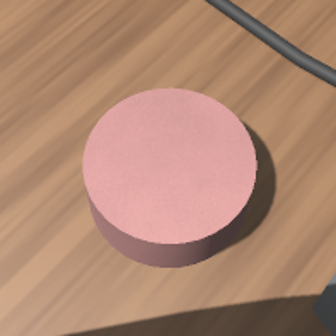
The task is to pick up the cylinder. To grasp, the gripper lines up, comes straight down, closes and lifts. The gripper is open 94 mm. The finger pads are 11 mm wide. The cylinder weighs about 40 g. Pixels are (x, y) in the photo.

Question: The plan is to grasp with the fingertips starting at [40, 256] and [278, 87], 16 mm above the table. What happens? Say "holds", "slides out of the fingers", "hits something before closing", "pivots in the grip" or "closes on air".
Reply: holds
